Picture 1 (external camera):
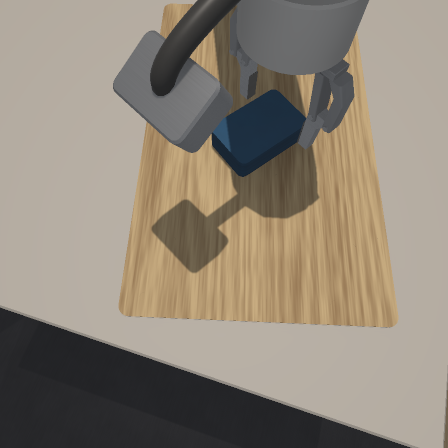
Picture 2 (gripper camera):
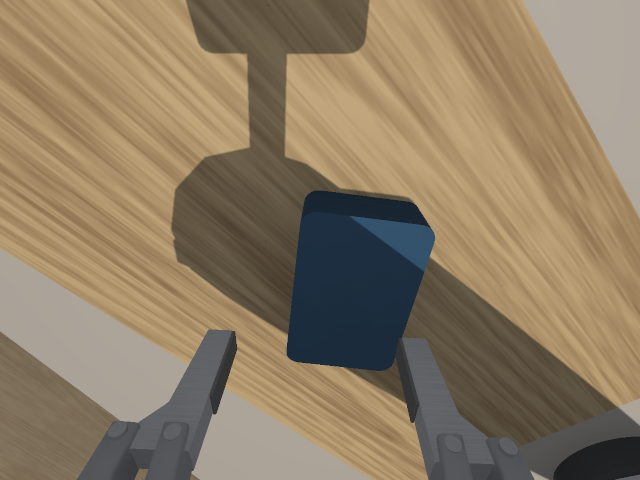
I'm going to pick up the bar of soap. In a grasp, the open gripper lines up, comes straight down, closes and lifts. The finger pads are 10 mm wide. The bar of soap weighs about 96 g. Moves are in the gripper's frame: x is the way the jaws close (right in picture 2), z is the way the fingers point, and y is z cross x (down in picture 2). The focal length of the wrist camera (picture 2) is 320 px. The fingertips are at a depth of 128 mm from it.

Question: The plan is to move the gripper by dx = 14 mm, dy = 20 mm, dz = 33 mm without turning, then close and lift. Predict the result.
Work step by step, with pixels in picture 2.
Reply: Open fingertips: [283, 321] and [406, 326]
Their height above the table: 16 mm
Way in: clear.
The fingers overlap it by 10 mm from their tips.
Width at the pads: 56 mm
Once gripped, the pads press on it about 5° from head-on.
Weight: about 96 g
Center of mass: [350, 286], 22 mm horizontally from the middle of where it's gripped
The pads can hold that.
Answer: It's held firmly, and lifts cleanly.
